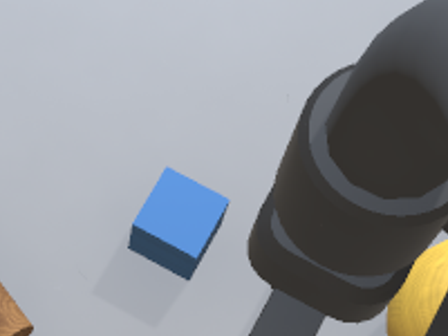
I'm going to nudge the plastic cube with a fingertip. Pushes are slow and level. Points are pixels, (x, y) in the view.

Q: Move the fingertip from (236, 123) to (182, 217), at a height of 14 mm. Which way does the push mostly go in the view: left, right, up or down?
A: down

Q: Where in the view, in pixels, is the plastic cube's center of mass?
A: (177, 224)

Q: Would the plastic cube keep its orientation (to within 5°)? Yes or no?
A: Yes
